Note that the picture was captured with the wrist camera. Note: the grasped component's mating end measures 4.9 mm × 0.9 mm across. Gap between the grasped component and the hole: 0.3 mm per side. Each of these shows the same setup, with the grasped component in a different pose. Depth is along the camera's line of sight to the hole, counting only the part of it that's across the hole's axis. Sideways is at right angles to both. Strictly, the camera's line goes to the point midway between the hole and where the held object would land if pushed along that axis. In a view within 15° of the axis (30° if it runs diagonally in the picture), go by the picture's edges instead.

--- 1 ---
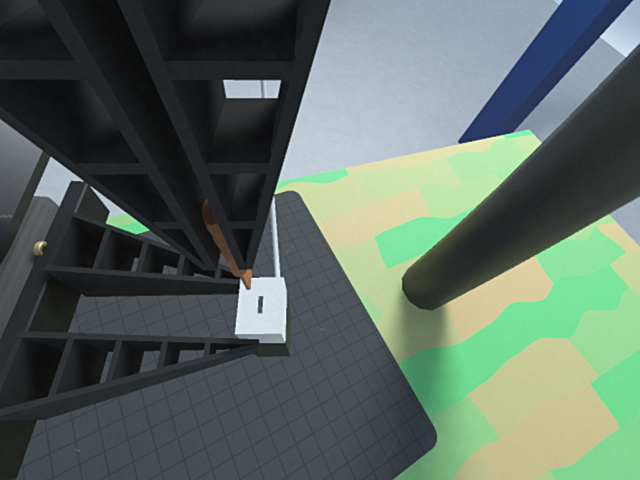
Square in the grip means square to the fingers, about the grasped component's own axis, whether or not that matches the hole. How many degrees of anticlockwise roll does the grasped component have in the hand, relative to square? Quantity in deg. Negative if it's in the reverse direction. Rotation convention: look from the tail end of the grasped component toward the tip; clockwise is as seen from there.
0

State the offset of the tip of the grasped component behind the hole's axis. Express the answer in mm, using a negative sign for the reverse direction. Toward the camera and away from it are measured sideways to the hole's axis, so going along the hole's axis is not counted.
0.0

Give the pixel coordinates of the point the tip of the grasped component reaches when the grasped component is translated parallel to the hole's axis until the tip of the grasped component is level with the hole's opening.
(260, 304)

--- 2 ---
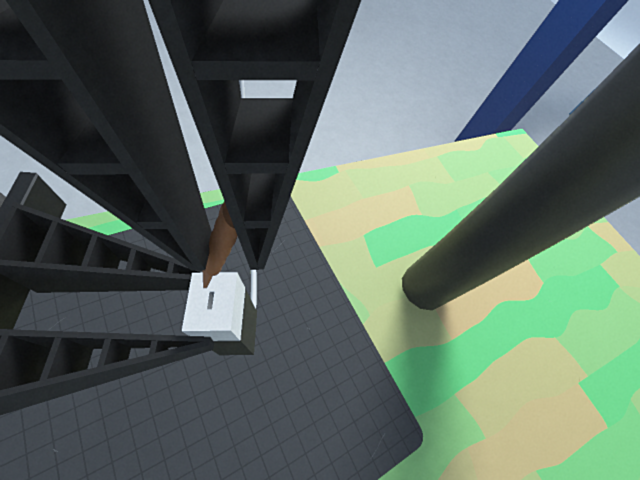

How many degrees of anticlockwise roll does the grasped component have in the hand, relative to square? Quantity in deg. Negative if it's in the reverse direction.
11

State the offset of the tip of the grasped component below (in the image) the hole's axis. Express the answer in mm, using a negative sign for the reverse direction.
0.2

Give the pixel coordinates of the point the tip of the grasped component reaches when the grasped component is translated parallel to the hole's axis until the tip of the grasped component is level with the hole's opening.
(219, 300)

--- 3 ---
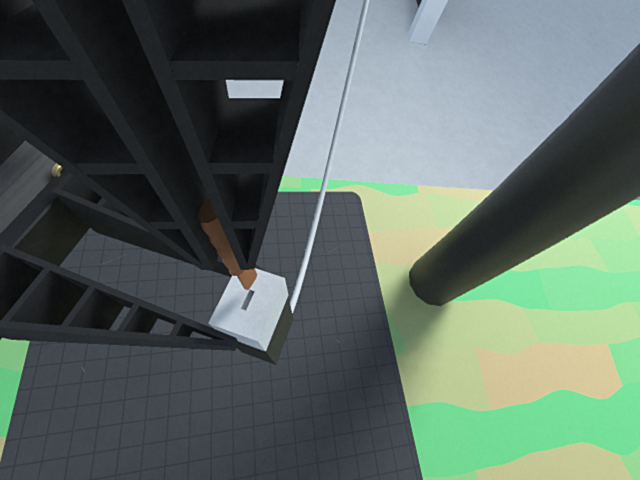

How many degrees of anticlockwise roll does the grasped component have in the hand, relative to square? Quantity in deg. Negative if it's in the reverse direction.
-28

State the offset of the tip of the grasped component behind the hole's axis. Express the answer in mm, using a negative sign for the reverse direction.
2.1

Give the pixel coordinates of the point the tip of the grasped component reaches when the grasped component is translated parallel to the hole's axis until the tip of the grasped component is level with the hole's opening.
(254, 288)

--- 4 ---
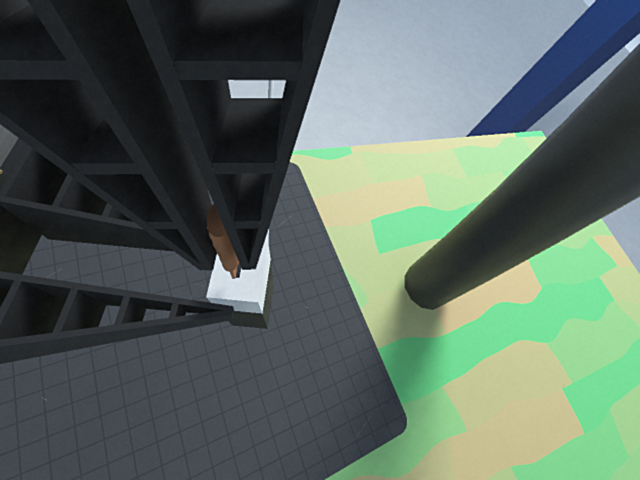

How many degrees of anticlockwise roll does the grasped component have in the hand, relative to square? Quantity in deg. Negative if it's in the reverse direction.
-2

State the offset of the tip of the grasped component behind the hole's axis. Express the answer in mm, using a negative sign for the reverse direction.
-2.1

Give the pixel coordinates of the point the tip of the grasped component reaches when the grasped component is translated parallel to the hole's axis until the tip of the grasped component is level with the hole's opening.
(237, 276)

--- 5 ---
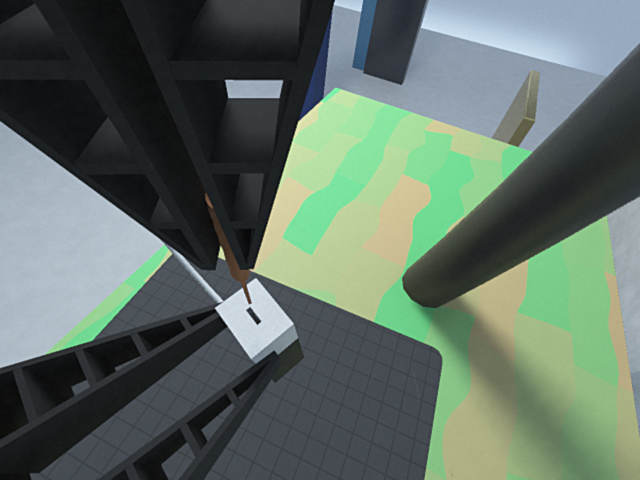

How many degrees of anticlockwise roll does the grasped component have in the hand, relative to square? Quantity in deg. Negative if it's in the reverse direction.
24

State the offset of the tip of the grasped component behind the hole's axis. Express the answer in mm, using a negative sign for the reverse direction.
1.3

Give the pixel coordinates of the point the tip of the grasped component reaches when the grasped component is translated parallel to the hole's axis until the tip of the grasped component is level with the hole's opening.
(254, 309)

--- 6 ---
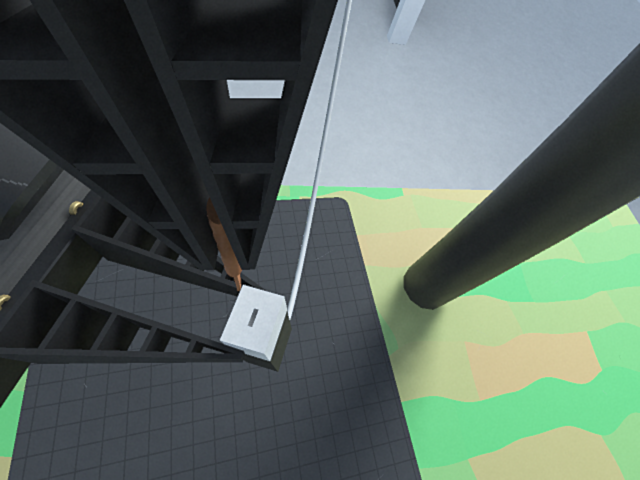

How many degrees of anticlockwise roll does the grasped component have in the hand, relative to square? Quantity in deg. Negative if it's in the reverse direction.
10

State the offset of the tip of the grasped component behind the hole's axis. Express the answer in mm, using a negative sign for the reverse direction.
3.7

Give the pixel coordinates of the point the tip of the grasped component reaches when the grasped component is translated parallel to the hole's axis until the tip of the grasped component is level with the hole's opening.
(251, 305)

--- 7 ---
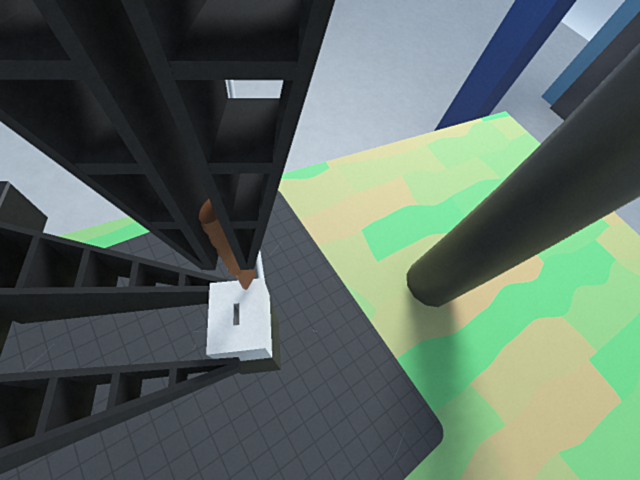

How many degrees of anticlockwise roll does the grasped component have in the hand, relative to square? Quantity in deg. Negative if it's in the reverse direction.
-26

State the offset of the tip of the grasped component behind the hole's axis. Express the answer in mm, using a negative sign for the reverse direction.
5.0

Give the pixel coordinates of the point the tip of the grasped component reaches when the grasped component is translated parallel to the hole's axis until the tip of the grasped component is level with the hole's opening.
(250, 283)

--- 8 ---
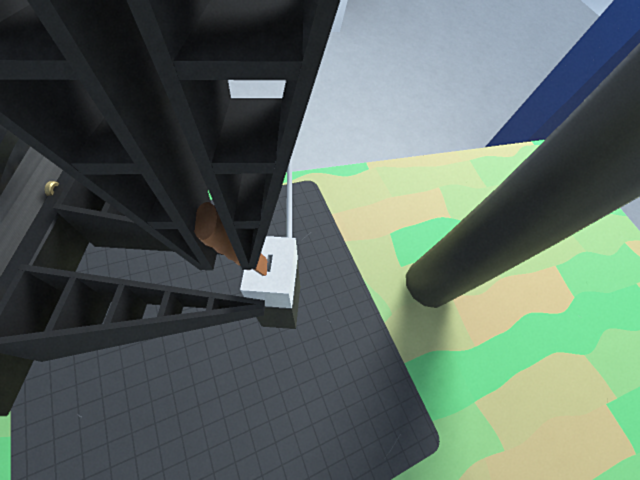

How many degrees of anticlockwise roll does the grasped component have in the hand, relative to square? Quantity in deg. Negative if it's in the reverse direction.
1

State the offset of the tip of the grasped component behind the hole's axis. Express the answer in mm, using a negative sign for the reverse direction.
-5.3

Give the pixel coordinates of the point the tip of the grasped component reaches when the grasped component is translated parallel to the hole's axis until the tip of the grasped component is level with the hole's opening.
(269, 280)
